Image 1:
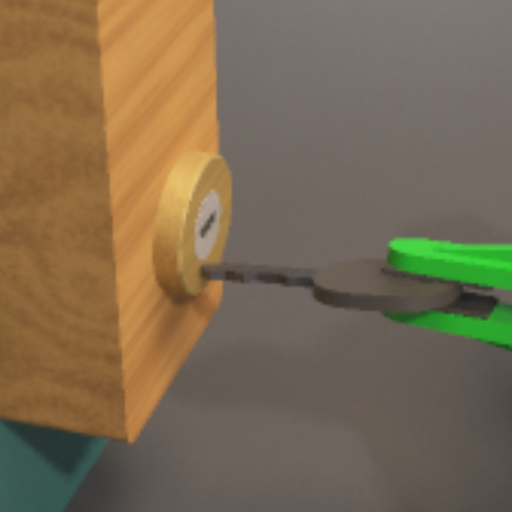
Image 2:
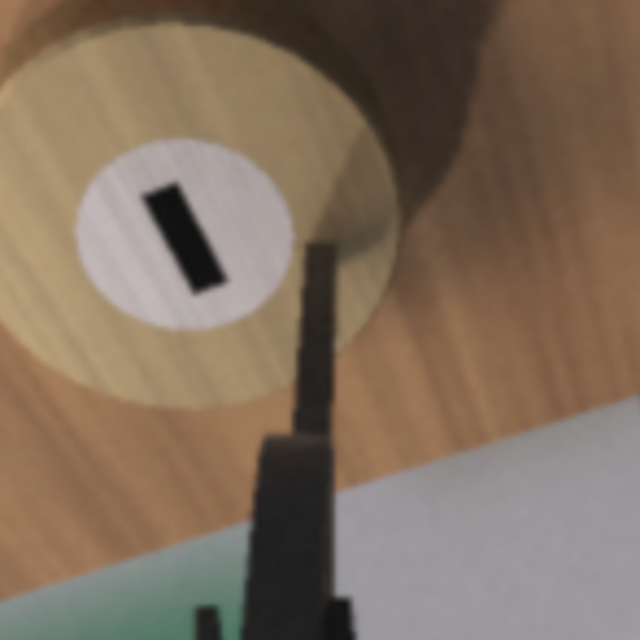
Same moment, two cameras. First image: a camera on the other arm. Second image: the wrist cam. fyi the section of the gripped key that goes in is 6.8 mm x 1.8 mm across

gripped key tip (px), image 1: (201, 270)
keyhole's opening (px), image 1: (207, 225)
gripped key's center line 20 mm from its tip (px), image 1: (306, 278)
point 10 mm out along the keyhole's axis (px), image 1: (260, 234)
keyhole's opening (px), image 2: (185, 240)
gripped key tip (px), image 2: (323, 260)
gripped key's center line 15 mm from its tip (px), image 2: (313, 431)
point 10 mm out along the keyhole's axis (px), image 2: (187, 344)
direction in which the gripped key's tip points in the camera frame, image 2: [0.03, -0.80, 0.60]
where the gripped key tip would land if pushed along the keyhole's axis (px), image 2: (322, 257)
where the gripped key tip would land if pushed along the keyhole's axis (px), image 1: (200, 270)

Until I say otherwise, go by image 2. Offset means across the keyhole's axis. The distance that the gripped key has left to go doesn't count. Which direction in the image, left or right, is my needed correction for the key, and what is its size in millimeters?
Left, 8.1 mm

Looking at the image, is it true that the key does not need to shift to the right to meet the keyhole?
Yes

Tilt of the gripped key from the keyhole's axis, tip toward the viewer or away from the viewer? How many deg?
toward, 2°

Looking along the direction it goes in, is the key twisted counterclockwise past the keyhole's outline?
No.

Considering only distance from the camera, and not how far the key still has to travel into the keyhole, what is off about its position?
It is too far from the camera

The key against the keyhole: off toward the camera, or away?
away

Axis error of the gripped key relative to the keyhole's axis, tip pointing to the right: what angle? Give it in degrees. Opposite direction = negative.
+6

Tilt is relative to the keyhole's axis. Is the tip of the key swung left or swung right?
It's swung right.
